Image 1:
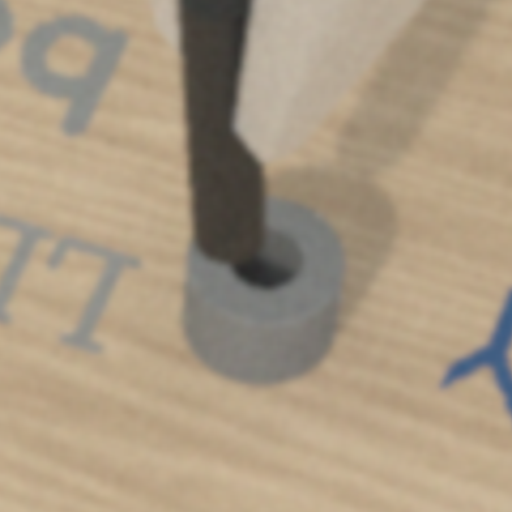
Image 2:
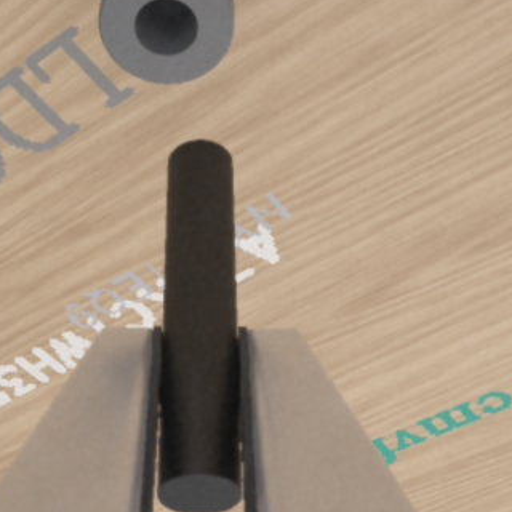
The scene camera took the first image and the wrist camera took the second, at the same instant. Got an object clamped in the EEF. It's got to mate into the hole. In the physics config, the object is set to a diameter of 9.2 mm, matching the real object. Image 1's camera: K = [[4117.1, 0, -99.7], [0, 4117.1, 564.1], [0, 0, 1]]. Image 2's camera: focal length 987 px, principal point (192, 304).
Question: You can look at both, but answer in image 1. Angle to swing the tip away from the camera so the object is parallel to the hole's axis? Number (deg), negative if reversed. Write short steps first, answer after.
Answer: If it were straight, the object would be seen about 35° from end-on
It's seen about 32° from end-on
Its rear end leans 35 - 32 = 3° toward the camera, so its tip points away from the camera
Final answer: -3
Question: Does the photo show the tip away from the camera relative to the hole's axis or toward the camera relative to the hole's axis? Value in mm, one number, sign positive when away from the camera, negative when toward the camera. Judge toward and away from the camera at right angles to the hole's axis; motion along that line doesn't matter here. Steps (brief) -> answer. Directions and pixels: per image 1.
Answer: Image 1: tip at (229, 232), hole at (265, 258)
Image 2: tip at (200, 164), hole at (166, 27)
Let g be the gap along the axis, d the offset away from image 1's camera, and s the offset to the right in image 1
s ≈ -4.7 mm
In image 1 it looks 2.8 mm out along the axis: 0.57 g + 0.82 d + 0.01 s = 2.8
In image 2 it looks 18.0 mm out along the axis: 0.5 g - 0.47 d - 0.73 s = 18.0
Solving: g = 19.6 mm, d = -10.2 mm
Final answer: -10.2
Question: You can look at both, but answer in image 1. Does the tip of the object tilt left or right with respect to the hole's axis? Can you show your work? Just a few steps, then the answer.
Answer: Tip at (229, 232)
30 mm back along its center line: (222, 95)
If it were straight, that would be at (243, 81)
The difference has a component of 18.9 px left
At about 8.74 px/mm, that's 18.9 / 8.74 = 2.2 mm
Its rear end leans asin(2.2 / 30) = 4° that way, so its tip points right
Final answer: right
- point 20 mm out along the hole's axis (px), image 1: (275, 165)
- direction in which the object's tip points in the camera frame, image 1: [0.10, 0.45, 0.89]
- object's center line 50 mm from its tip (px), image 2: (199, 482)
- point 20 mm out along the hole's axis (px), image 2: (160, 104)
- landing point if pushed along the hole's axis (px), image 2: (202, 86)
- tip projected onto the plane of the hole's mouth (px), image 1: (221, 322)
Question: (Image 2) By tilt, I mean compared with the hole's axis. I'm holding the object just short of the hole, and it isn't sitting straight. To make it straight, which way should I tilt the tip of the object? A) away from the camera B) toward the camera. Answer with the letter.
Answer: A
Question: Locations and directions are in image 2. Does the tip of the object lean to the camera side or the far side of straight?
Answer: It leans to the camera side, by 6°.
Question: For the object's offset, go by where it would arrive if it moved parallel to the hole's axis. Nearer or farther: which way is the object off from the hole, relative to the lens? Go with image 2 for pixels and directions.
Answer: Farther
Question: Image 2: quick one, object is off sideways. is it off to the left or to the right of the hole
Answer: to the right
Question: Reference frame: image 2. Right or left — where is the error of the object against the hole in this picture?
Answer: Right
